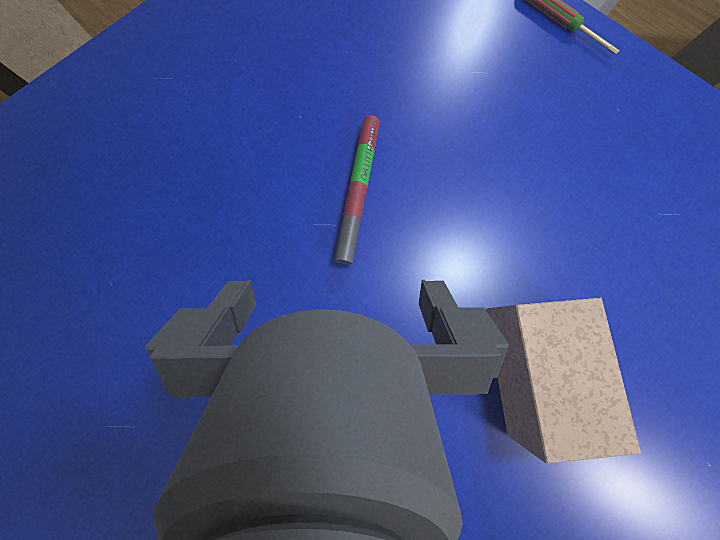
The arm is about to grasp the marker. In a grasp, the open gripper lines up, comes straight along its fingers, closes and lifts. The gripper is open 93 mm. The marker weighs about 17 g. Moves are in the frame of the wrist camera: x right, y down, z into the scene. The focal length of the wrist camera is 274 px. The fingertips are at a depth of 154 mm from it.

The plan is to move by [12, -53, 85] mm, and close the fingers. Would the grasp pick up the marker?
Yes

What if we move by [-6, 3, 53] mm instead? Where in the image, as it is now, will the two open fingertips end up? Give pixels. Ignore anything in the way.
[272, 290] and [396, 289]

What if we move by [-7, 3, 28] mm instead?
[260, 292] and [400, 292]

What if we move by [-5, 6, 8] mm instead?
[251, 300] and [408, 300]

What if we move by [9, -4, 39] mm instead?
[288, 282] and [420, 282]
